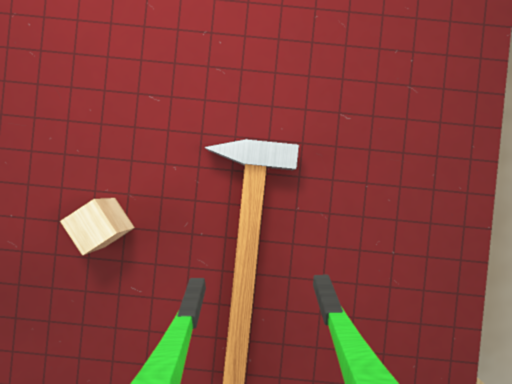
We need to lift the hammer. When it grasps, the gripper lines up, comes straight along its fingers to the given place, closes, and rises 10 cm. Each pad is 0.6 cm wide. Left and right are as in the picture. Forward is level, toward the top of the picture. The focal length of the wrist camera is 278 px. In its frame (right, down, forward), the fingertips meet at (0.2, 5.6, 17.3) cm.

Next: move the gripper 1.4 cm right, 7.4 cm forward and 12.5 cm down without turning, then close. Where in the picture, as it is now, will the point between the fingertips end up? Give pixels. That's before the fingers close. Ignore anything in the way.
(271, 174)

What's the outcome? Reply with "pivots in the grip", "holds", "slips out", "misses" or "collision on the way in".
holds

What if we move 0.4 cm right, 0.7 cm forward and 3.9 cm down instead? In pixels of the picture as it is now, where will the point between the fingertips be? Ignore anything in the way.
(263, 256)

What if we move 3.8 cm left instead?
(199, 282)
